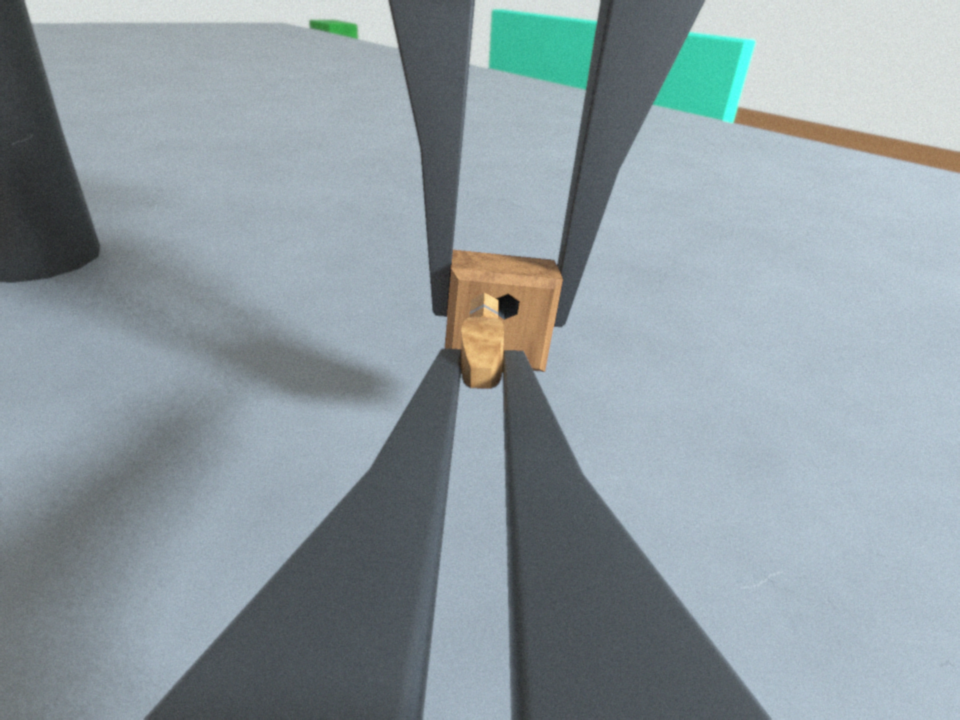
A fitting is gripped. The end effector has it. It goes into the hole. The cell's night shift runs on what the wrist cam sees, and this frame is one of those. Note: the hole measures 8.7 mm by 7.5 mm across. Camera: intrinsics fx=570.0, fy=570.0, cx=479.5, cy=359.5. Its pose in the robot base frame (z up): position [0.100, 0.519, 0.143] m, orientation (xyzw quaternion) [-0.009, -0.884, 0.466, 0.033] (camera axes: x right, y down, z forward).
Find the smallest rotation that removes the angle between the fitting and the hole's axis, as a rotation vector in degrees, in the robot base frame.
[-4, 0, 2]
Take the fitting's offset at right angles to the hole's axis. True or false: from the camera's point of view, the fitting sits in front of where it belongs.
True
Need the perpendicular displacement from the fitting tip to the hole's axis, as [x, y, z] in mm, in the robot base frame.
[-7.0, 0.7, -4.2]
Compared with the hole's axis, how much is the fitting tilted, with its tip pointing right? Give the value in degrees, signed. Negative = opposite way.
1.8
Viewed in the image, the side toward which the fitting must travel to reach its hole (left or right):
Right
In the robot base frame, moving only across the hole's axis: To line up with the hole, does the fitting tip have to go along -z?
yes
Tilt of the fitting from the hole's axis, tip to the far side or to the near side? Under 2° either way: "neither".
far side
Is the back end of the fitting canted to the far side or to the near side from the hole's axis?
near side
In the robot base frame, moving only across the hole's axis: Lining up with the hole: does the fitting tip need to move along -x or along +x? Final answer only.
-x
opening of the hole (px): (506, 306)
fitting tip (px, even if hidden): (484, 306)
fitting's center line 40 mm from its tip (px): (481, 369)
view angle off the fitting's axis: 19.6°
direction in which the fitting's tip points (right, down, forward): [0.02, -0.42, 0.91]
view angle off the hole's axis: 23.7°
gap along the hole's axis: 10 mm
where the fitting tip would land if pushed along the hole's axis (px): (483, 292)
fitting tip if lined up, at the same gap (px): (508, 321)
